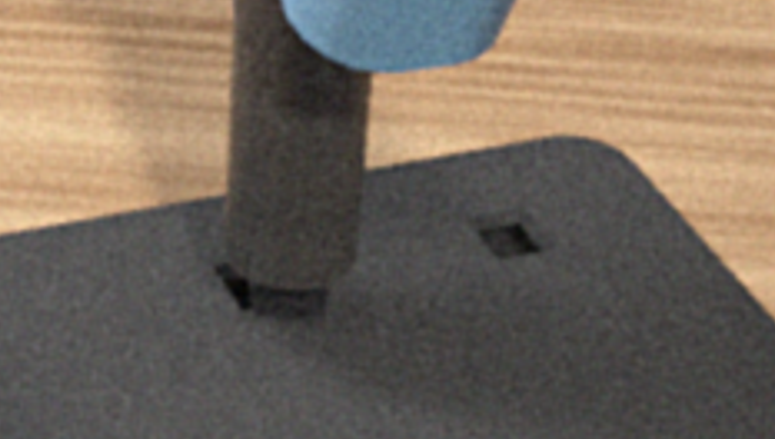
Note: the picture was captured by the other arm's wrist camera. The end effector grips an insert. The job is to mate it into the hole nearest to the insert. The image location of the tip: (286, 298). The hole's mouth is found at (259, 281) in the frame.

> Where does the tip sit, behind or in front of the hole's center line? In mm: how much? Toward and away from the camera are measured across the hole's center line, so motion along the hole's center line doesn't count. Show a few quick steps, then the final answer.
Tip at (286, 298), hole at (259, 281)
Gap along the axis ≈ 2.5 mm
Pushed straight in, it lands at (282, 318)
Its miss has a component of 31.8 px toward the viewer
Scale that way ≈ 7.0 px/mm
Offset = 31.8 / 7.0 = 4.5 mm
Final answer: 4.5 mm in front
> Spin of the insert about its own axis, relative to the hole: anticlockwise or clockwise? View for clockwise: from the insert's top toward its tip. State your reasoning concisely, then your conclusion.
Across its tip, its midline runs from (251, 298) to (322, 298)
Matched to the hole, that would run from (254, 305) to (318, 291)
So it's rolled about 21° clockwise
Final answer: clockwise
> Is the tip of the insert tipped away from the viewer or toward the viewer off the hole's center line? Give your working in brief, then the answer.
Tip at (286, 298)
20 mm back along its center line: (299, 92)
If it were straight, that would be at (325, 116)
The difference has a component of 22.9 px away from the viewer
At about 6.93 px/mm, that's 22.9 / 6.93 = 3.3 mm
Its top leans asin(3.3 / 20) = 9° that way, so its tip points toward the viewer
Final answer: toward
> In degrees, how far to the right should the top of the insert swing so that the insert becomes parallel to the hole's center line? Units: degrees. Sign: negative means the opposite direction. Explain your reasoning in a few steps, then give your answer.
Tip at (286, 298)
20 mm back along its center line: (299, 92)
If it were straight, that would be at (325, 116)
The difference has a component of 29.8 px to the left
At about 12.02 px/mm, that's 29.8 / 12.02 = 2.5 mm
Its top leans asin(2.5 / 20) = 7° that way, so its tip points to the right
Final answer: 7
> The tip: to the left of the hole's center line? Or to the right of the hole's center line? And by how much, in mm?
2.8 mm right
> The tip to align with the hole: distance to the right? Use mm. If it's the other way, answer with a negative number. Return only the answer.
-2.8
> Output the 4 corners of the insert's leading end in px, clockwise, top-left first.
(249, 280), (319, 280), (325, 316), (253, 317)
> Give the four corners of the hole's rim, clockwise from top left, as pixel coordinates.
(212, 265), (277, 253), (306, 298), (240, 311)
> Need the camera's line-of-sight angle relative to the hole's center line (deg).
50
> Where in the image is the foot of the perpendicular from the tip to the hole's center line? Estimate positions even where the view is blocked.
(263, 261)
